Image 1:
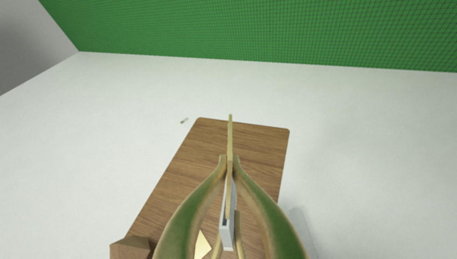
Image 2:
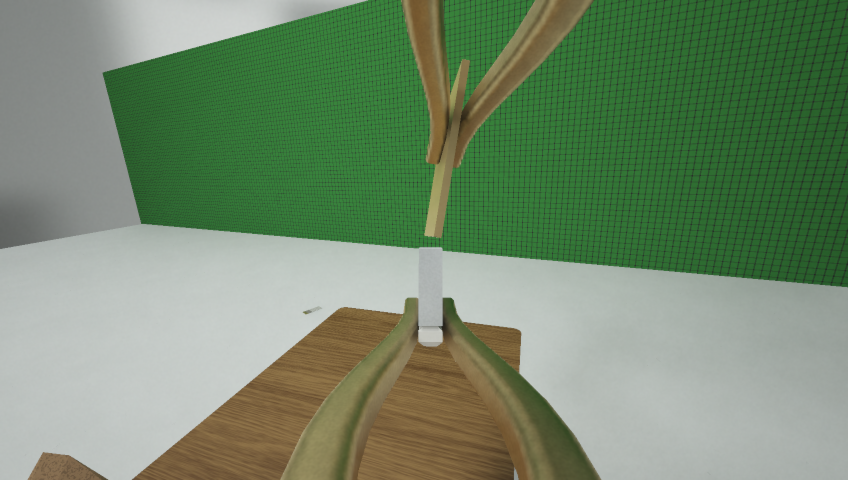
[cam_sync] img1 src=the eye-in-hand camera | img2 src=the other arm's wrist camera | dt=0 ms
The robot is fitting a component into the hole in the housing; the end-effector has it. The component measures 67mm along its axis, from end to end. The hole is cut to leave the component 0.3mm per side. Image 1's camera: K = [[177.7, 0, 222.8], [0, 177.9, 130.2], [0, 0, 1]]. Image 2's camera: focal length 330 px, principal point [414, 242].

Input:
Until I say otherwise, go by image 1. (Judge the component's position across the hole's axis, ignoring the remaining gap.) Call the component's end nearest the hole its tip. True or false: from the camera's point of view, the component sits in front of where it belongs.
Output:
False
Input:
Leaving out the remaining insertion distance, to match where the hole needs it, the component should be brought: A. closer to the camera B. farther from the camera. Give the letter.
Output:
A
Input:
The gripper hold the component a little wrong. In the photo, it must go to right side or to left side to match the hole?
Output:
Left side
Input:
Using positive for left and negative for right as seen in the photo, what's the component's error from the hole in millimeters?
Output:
-1.2 mm
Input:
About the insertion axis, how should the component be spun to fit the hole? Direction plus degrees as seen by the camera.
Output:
CW 4.5°
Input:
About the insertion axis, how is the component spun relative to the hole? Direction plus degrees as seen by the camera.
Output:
CCW 4.5°
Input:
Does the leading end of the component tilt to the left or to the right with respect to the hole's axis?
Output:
left
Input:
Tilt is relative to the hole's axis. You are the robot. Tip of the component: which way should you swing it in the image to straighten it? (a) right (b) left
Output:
a
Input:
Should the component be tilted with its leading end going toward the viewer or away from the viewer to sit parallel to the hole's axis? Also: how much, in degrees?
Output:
toward, 7.1 deg
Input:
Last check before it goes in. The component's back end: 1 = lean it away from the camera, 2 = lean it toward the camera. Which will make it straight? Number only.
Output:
1
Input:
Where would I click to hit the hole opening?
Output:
[227, 197]
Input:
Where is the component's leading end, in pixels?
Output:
[227, 190]
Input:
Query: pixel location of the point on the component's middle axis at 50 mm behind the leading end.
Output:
[229, 150]
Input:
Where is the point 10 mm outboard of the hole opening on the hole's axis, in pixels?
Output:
[226, 189]
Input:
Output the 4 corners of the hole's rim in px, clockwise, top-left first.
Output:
[228, 175], [231, 175], [226, 225], [222, 225]
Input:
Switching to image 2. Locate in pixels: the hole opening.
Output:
[429, 251]
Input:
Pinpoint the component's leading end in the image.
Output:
[431, 236]
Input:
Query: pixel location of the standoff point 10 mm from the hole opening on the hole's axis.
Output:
[429, 229]
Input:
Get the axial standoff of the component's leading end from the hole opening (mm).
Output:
7.0 mm
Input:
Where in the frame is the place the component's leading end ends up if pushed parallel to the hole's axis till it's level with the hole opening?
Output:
[431, 251]
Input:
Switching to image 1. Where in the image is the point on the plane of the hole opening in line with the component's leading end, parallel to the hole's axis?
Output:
[228, 195]
